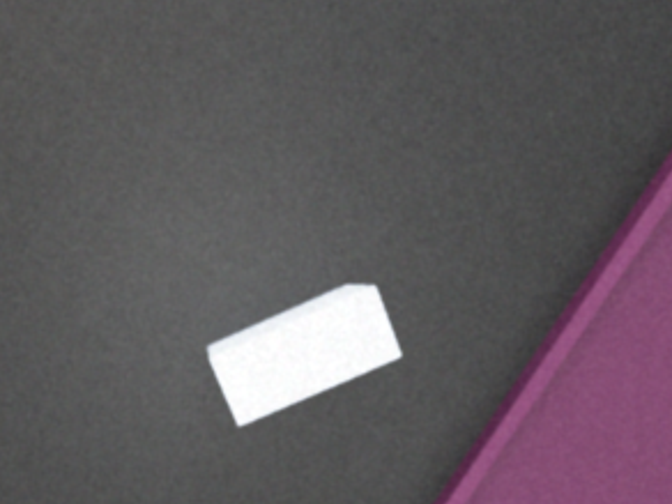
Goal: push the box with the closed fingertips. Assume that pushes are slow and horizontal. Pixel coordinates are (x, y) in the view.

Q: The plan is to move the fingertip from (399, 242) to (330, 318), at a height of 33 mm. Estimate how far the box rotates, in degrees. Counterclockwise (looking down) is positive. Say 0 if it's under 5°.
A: 0
